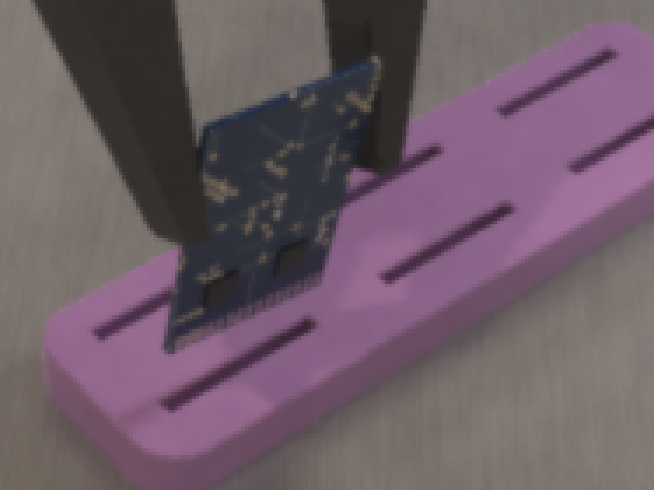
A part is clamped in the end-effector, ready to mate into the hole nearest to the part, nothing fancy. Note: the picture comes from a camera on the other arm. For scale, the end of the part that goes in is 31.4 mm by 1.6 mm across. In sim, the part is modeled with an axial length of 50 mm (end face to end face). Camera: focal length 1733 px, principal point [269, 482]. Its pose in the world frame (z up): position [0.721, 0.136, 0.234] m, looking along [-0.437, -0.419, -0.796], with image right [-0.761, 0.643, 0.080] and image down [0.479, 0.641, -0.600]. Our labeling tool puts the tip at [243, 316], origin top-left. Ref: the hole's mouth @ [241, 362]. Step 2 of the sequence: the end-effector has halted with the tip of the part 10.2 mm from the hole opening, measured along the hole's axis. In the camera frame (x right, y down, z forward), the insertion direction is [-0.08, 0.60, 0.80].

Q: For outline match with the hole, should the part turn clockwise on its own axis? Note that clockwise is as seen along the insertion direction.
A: no
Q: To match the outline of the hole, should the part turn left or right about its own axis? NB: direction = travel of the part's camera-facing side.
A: right
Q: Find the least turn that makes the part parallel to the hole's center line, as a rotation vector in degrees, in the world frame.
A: [5, 2, 0]
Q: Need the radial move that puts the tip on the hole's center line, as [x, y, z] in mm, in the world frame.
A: [0.5, 1.1, 0.0]
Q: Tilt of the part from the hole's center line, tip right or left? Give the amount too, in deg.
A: 5° left
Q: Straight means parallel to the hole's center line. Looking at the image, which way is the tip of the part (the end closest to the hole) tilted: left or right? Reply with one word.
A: left
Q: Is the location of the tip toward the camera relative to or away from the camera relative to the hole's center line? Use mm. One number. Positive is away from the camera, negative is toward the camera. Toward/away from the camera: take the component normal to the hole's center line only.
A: 1
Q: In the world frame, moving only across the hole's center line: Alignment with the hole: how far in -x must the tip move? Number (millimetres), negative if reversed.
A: 0
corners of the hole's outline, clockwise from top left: [161, 400], [307, 315], [317, 325], [170, 410]
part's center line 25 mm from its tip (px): [267, 213]
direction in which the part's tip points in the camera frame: [-0.16, 0.56, 0.81]
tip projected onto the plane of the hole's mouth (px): [238, 357]
